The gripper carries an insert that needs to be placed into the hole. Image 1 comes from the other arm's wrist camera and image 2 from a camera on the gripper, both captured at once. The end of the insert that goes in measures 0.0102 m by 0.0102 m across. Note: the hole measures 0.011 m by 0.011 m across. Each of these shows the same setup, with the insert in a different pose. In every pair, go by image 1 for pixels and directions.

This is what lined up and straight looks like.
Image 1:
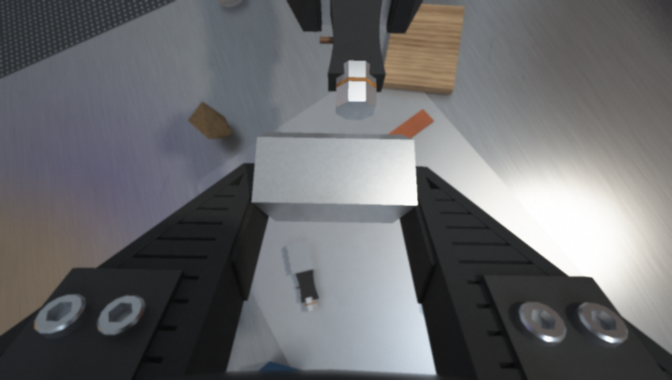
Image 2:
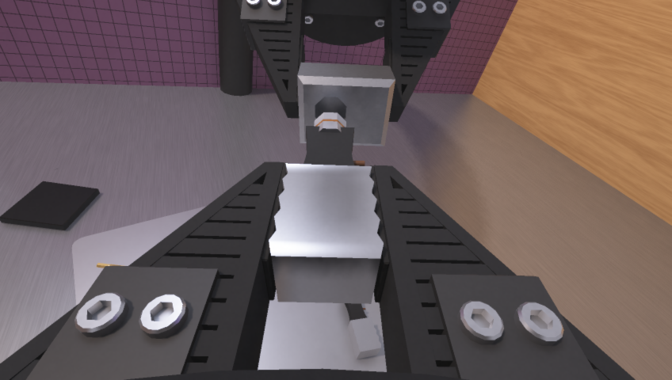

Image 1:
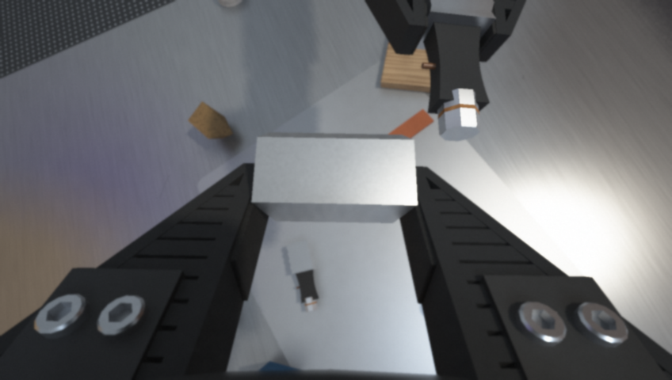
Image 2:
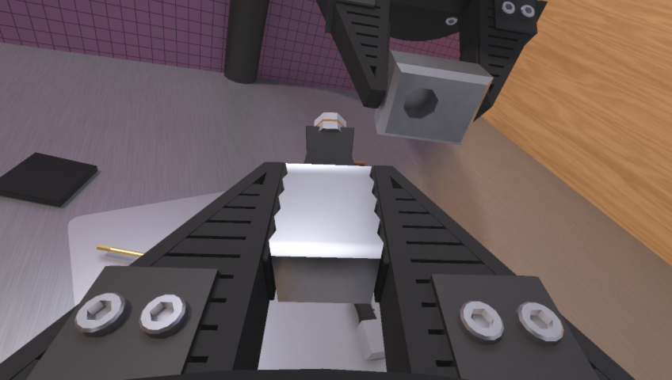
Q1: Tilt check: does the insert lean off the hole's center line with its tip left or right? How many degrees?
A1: 0°
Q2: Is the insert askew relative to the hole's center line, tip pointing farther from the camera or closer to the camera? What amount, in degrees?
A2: 0°
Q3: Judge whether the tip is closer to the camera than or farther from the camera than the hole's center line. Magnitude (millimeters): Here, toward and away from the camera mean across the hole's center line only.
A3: Farther, 15.5 mm
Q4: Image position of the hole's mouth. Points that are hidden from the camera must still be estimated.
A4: (355, 149)
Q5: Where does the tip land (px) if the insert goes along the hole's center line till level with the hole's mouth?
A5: (462, 163)

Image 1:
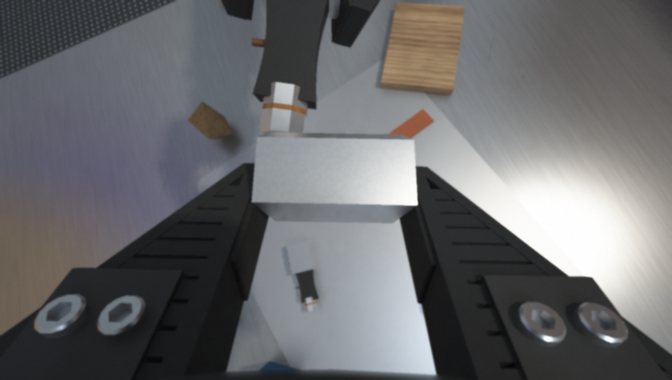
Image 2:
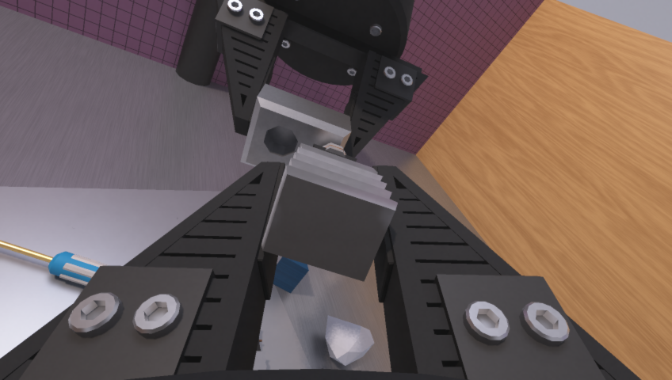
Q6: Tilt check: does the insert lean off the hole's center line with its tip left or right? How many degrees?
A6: Left, 5°
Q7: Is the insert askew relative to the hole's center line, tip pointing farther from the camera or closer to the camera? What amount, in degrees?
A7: Farther, 17°
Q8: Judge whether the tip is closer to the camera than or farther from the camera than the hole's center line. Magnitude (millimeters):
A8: Closer, 0.9 mm
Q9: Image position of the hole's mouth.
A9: (355, 149)
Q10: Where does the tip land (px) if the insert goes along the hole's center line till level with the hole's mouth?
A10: (281, 145)

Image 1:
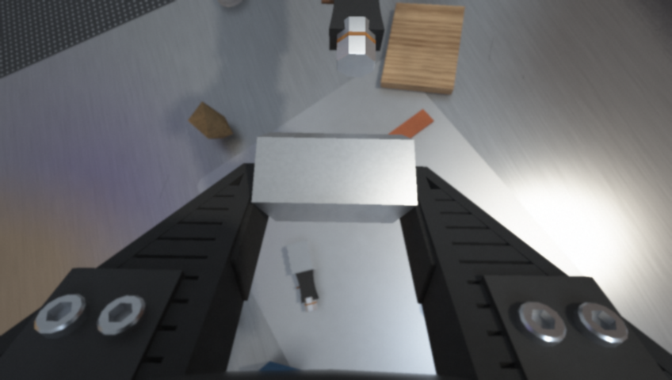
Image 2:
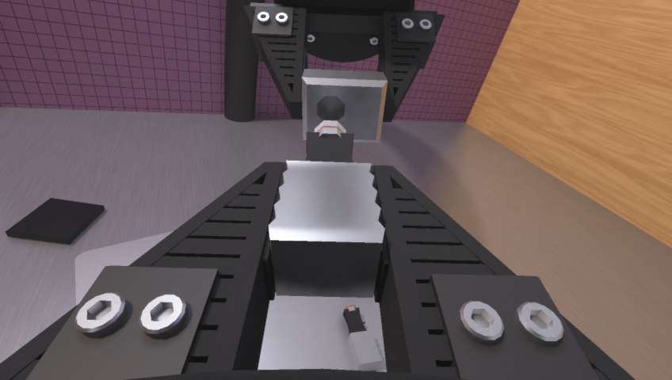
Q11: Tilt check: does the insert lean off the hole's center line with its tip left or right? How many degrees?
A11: 0°
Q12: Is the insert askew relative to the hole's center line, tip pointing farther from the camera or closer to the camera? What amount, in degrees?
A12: 0°
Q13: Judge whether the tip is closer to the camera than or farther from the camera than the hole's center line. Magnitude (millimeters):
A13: Farther, 0.1 mm
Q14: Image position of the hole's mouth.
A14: (355, 149)
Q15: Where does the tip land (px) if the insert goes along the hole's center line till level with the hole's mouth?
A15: (355, 150)

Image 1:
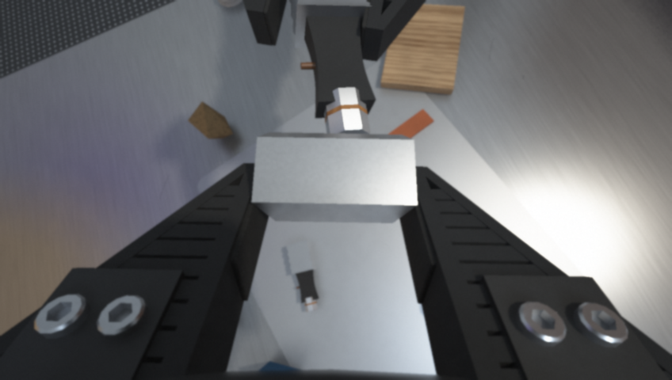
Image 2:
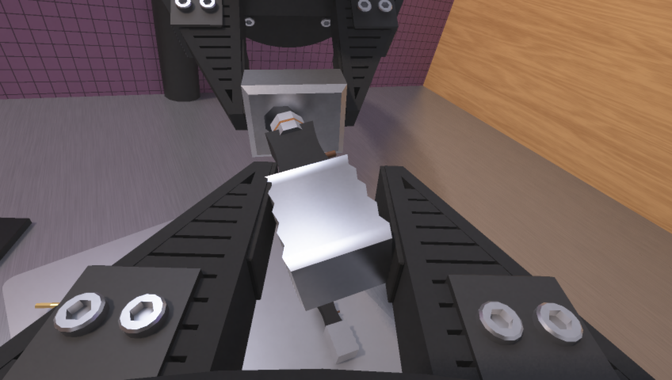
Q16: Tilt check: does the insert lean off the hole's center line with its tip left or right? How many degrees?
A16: Right, 9°
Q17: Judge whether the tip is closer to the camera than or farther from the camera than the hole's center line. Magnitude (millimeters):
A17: Closer, 0.2 mm
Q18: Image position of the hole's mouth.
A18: (355, 149)
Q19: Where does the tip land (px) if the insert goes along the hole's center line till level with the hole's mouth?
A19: (349, 149)

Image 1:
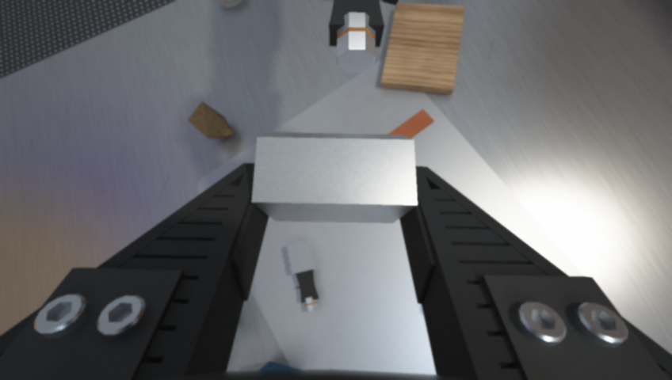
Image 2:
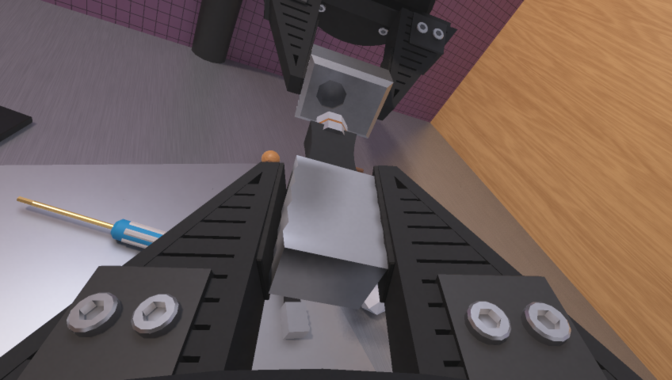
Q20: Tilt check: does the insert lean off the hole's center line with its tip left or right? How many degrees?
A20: 0°
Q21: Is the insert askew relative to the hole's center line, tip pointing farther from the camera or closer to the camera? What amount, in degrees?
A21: 0°
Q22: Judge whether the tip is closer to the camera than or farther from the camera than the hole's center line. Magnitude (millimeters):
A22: Farther, 0.1 mm
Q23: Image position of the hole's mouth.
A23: (355, 149)
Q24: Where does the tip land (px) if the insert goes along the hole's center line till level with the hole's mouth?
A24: (355, 150)
